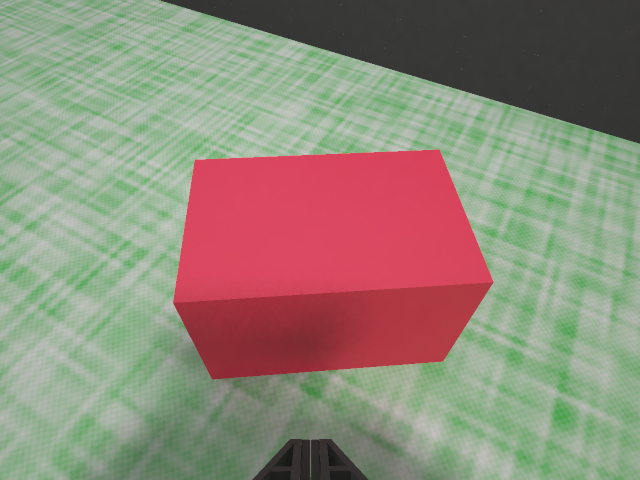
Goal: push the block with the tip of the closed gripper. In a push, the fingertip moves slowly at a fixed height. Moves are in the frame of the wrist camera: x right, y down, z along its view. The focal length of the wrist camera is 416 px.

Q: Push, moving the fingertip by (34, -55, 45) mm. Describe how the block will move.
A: It slides, and turns counterclockwise by about 35° (seen from above).

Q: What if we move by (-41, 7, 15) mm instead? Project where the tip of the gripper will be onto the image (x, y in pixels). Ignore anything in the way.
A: (177, 448)
